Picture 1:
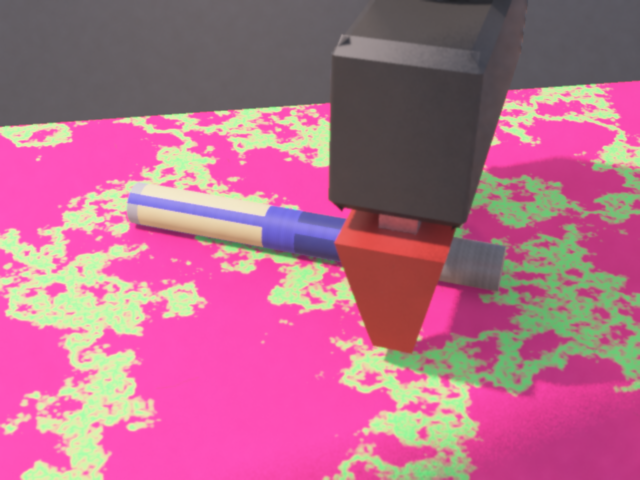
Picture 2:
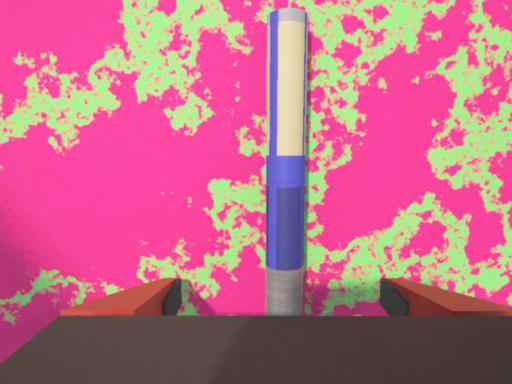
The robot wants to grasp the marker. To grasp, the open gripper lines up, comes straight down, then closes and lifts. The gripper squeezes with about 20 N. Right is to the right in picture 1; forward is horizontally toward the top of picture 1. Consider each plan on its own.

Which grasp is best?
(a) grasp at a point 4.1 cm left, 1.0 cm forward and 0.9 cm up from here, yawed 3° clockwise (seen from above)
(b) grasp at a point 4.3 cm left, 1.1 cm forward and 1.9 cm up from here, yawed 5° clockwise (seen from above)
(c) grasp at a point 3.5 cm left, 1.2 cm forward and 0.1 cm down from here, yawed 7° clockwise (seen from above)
(c)
